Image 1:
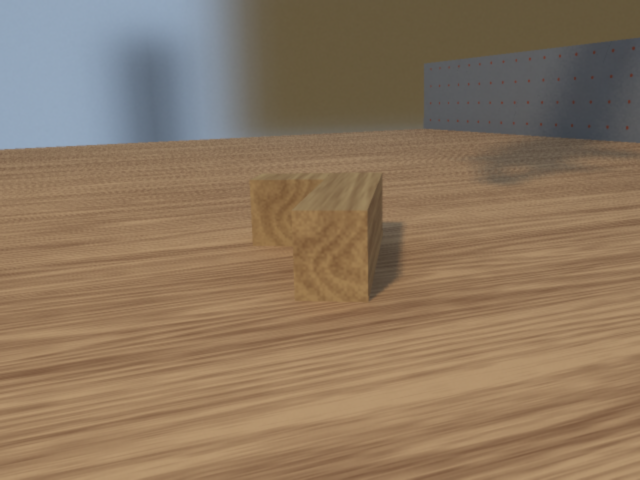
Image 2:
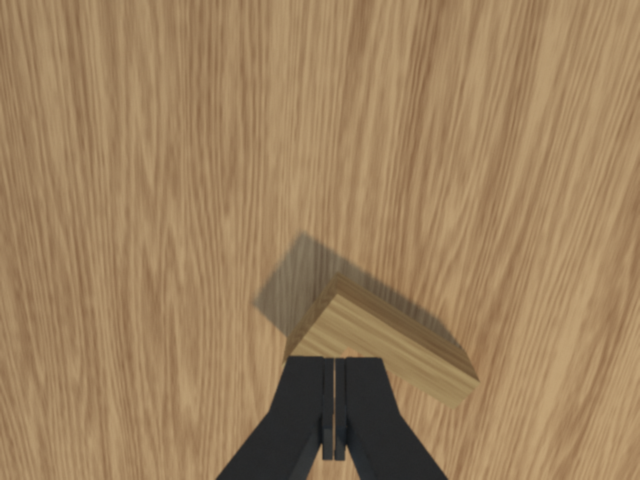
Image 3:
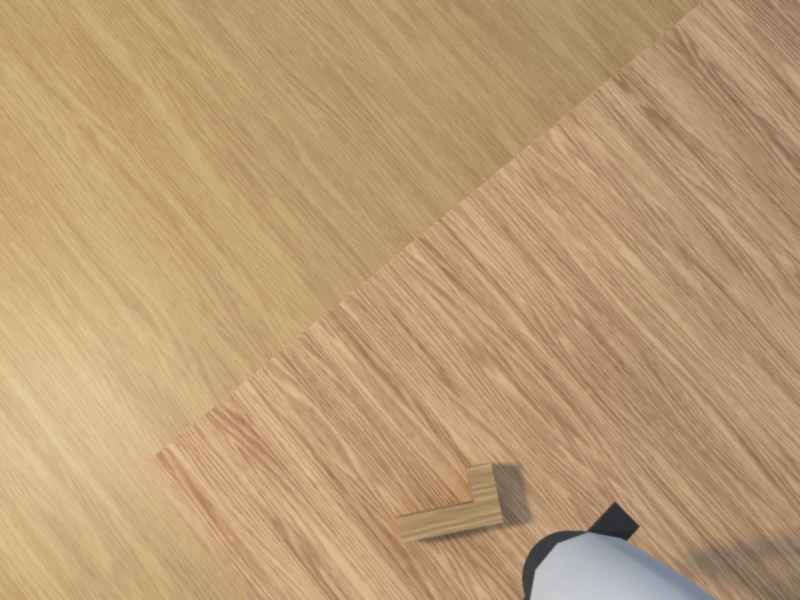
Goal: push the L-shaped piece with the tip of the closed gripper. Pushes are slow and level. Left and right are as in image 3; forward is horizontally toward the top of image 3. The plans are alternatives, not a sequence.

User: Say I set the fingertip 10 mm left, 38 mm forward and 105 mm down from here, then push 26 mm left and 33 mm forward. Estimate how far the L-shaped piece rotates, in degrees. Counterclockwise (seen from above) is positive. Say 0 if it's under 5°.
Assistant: 20

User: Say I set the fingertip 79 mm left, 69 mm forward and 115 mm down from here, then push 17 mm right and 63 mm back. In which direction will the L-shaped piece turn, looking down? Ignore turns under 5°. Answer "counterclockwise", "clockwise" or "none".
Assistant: counterclockwise

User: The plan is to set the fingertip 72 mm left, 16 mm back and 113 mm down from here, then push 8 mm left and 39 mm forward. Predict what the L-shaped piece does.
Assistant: It slides, and turns clockwise by about 25° (seen from above).

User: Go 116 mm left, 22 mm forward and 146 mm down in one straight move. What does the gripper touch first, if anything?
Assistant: The L-shaped piece

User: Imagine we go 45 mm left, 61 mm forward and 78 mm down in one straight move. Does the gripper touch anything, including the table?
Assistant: No

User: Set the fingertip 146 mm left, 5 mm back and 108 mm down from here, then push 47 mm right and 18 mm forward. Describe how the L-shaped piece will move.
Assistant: It slides along with almost no turn.

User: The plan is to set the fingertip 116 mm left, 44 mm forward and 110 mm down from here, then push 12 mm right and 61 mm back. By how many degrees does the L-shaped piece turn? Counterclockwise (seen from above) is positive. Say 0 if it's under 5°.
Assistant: 33

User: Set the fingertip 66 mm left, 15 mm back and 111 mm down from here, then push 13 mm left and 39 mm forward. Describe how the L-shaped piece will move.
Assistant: It slides, and turns clockwise by about 25° (seen from above).

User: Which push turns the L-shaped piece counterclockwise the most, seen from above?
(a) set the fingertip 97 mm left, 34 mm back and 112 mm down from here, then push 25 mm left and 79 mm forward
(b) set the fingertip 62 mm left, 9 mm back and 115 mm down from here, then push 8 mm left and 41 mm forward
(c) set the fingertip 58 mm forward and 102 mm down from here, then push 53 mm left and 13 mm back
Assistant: (c)

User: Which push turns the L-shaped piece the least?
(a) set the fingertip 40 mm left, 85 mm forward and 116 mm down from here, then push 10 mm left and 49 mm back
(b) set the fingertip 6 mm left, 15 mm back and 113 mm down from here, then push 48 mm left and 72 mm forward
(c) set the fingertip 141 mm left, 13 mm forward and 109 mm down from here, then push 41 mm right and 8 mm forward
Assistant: (c)

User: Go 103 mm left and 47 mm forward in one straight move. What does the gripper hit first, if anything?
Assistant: Nothing
